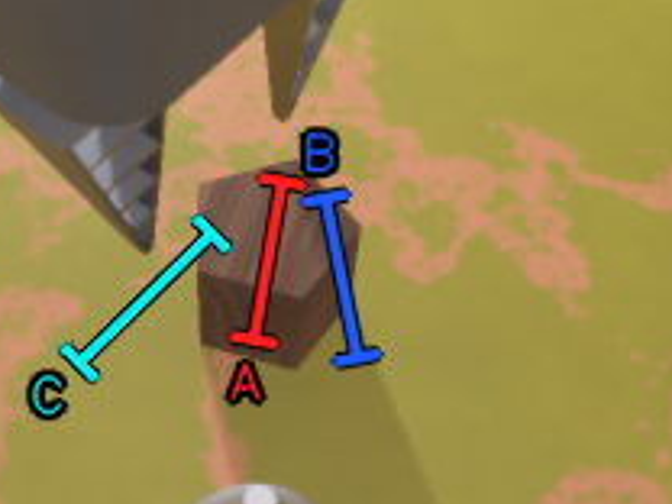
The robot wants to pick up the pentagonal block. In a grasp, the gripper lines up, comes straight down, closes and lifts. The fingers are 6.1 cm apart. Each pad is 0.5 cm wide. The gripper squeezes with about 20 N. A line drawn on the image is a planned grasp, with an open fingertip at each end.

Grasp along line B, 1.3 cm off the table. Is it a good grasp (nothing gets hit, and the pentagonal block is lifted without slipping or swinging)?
No.
